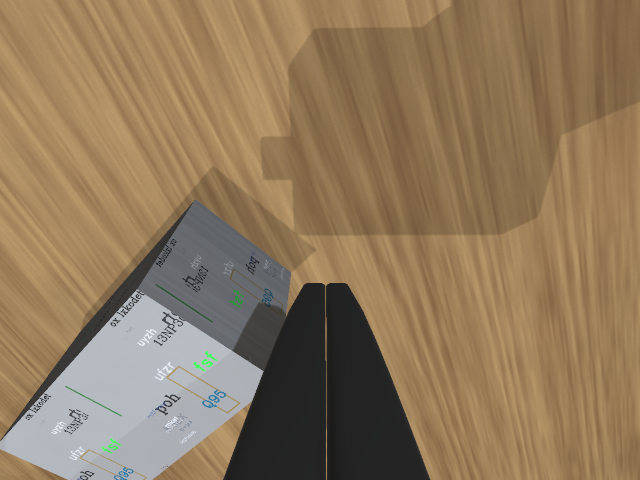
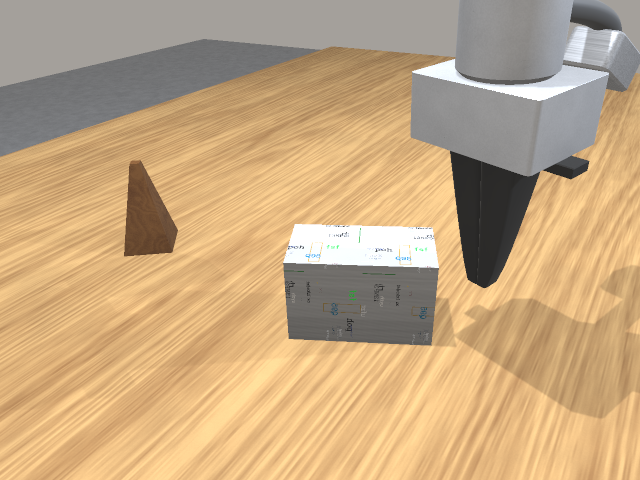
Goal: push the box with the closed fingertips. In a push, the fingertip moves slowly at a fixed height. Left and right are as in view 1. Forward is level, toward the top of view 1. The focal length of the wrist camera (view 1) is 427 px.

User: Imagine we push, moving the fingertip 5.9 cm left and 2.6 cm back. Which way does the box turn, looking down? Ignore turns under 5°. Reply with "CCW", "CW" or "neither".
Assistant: CCW
